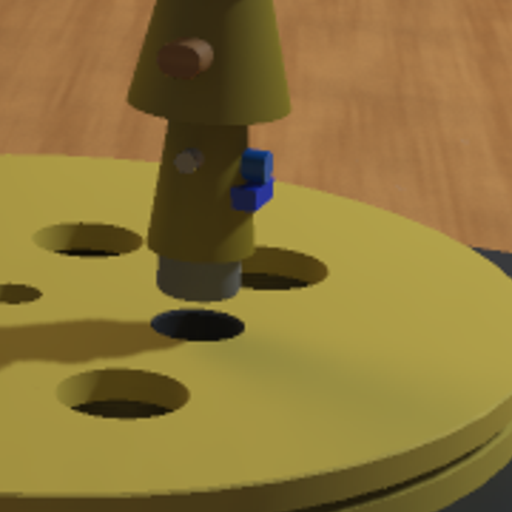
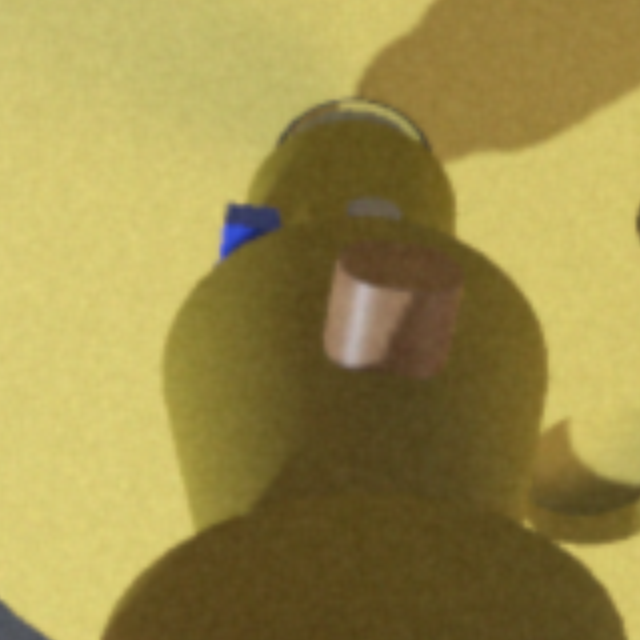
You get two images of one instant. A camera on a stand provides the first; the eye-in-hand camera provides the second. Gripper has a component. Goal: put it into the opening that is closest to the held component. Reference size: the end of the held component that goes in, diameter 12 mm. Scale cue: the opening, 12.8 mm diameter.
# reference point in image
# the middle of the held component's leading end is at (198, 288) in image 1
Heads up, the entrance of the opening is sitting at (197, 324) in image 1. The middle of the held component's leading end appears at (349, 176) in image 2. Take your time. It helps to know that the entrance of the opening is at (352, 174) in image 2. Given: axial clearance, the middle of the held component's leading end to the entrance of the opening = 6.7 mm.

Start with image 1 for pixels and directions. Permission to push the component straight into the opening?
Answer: No. Shift the component 3.2 mm to the far side. Then slide it straight in.
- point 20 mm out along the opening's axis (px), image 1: (204, 194)
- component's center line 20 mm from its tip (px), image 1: (206, 155)
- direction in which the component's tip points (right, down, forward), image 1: [-0.10, 0.94, 0.31]
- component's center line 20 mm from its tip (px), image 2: (353, 317)
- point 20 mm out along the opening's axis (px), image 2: (358, 303)
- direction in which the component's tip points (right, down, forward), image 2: [-0.01, -0.47, 0.88]
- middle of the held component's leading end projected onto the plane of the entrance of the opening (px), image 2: (347, 139)
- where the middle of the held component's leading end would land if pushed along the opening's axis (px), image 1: (195, 332)
